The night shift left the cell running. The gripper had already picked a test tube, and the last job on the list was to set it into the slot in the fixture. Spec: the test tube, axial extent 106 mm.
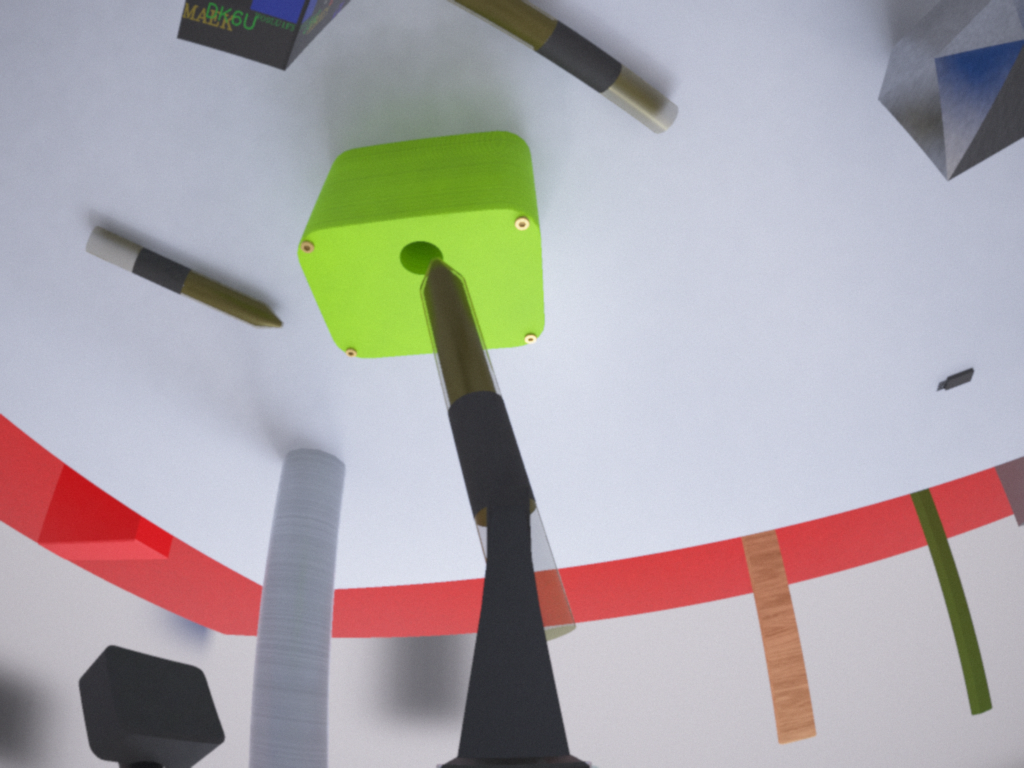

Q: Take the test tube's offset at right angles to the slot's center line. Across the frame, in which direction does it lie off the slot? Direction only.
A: right
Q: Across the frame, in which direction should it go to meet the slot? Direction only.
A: left
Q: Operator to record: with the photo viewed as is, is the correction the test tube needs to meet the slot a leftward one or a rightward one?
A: Leftward
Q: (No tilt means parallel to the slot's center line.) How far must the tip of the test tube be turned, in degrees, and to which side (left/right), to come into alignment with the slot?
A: 13 degrees, right
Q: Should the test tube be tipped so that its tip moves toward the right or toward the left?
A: Its tip should move toward the right.
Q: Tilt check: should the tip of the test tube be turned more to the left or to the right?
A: right
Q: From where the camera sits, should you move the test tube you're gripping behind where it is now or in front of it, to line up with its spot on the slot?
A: Behind
